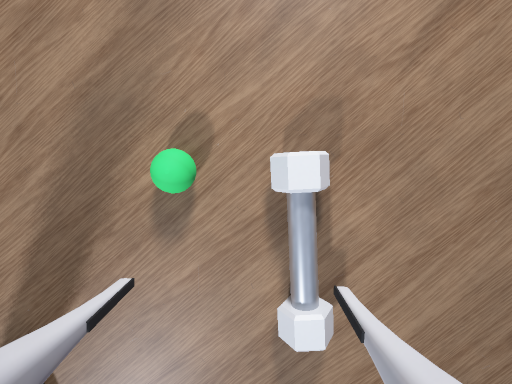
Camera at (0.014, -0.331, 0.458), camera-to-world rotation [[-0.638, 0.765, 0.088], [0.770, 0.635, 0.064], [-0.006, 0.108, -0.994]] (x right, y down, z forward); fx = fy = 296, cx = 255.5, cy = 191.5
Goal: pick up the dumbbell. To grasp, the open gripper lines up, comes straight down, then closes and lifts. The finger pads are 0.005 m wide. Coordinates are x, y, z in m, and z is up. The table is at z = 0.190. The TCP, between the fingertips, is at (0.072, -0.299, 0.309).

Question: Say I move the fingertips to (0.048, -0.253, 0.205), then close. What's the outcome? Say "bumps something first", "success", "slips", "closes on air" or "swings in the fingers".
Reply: success

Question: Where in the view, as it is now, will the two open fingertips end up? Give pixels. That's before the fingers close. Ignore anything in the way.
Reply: (242, 243) and (360, 248)

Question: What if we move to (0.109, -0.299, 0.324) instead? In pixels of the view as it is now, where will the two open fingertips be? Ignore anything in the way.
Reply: (76, 350) and (290, 358)

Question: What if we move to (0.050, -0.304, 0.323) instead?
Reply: (142, 252) and (363, 260)
